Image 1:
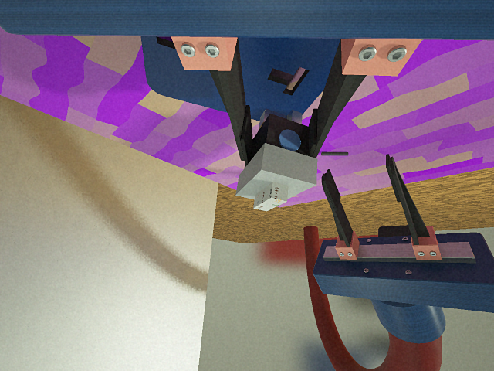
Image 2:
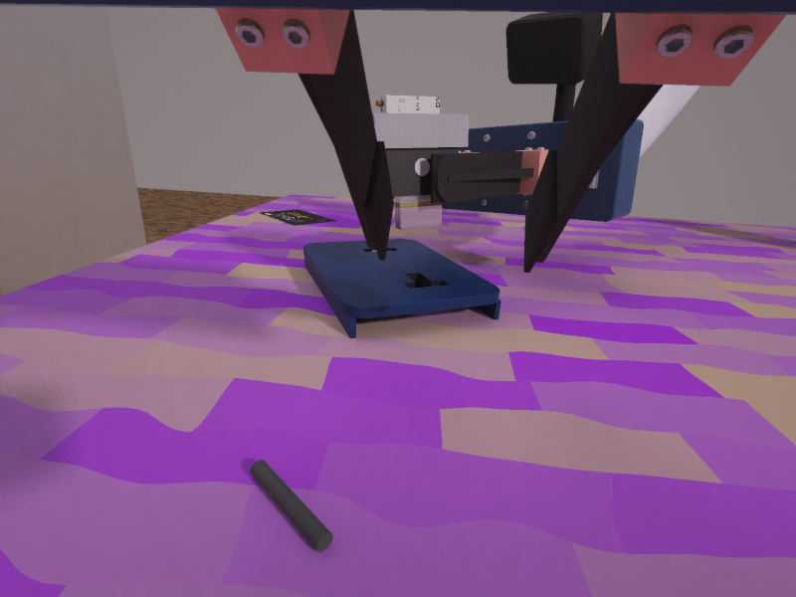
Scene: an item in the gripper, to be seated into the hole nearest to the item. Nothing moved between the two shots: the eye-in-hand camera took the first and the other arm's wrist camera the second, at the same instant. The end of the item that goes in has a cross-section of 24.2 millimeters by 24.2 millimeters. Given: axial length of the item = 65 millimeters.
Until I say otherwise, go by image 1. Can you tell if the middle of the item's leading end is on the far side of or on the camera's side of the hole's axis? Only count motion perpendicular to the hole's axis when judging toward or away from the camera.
far side

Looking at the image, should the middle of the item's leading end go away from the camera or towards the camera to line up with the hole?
towards

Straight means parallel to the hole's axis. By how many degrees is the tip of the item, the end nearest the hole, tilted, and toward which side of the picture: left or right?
5° to the right

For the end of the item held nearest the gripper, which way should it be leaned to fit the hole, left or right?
right
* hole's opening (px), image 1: (285, 79)
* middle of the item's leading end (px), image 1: (278, 117)
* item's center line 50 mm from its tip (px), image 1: (271, 181)
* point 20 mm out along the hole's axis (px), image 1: (285, 99)
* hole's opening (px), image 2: (420, 279)
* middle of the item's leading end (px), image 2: (412, 225)
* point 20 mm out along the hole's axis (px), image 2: (422, 246)
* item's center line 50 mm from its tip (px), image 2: (410, 129)
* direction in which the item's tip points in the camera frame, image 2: [0.03, 0.95, 0.31]
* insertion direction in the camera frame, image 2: [-0.05, 0.93, 0.36]
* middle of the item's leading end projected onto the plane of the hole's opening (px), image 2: (409, 278)
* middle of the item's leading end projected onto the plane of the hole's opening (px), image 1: (278, 84)

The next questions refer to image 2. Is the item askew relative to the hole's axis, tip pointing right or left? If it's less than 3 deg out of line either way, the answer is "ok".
right

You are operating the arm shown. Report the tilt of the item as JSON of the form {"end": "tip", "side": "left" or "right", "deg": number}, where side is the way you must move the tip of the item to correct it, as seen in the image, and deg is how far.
{"end": "tip", "side": "left", "deg": 5}
